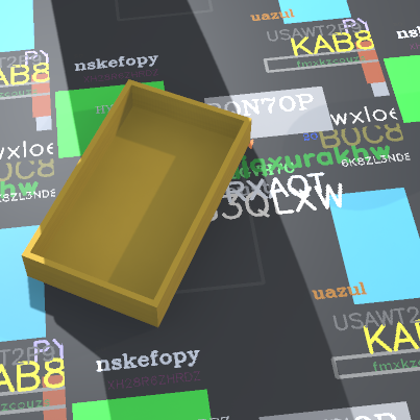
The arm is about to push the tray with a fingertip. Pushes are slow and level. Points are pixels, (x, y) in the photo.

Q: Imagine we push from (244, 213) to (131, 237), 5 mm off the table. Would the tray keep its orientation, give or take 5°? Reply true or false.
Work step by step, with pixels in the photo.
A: In the photo, it goes mostly left.
The center of mass is at (142, 199).
The push's line passes below the center of mass.
Pushing left, below the center of mass, turns it clockwise.
Answer: false
